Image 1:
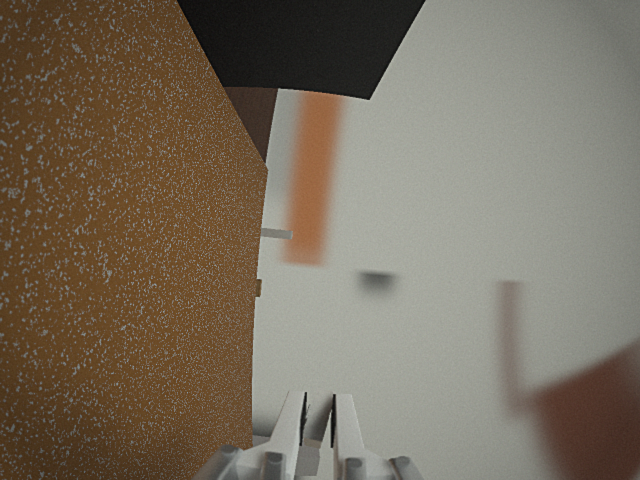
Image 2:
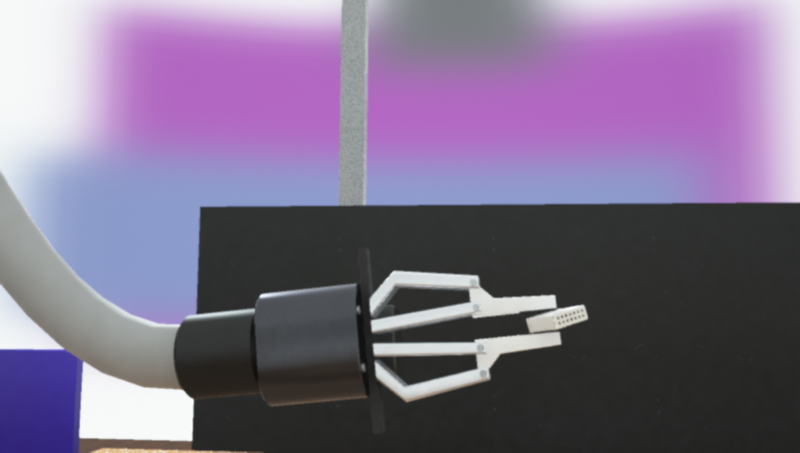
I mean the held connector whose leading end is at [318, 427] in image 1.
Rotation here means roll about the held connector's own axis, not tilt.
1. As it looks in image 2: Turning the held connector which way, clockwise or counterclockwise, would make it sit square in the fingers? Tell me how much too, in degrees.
11° clockwise
